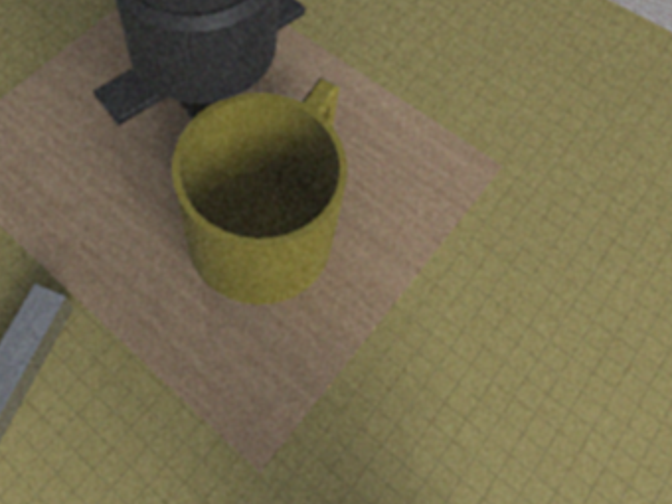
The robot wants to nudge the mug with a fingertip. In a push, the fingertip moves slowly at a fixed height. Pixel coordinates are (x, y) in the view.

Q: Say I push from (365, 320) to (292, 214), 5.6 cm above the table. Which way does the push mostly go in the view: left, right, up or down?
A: up

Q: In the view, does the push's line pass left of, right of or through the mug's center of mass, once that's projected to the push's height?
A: Through it

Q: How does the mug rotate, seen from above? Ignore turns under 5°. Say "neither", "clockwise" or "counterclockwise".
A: neither
